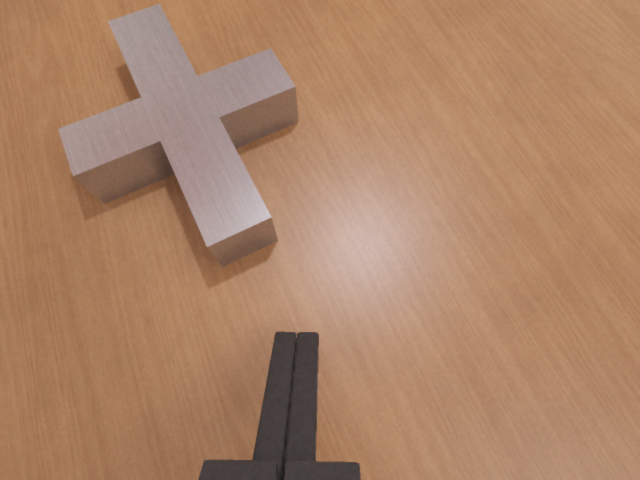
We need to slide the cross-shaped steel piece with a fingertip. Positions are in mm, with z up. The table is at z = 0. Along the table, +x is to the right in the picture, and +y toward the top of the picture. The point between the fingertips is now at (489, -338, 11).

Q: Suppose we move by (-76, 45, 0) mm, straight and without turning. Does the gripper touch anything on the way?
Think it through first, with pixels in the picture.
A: Path of the gripper's tip: (297, 342) to (124, 235)
Height above the table: 11 mm to 11 mm
Nothing is in the way.
Answer: No.
